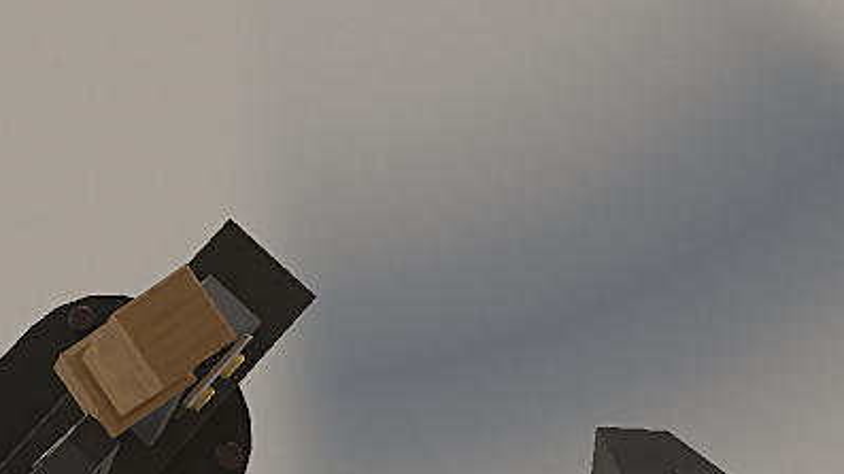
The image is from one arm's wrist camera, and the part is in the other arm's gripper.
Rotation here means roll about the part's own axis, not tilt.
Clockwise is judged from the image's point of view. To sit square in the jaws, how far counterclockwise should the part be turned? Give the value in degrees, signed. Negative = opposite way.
+12.6
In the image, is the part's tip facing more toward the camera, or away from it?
Toward
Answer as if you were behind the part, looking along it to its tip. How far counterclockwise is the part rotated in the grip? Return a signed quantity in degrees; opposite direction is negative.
+12.6
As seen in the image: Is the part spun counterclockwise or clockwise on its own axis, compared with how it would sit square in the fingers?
Clockwise
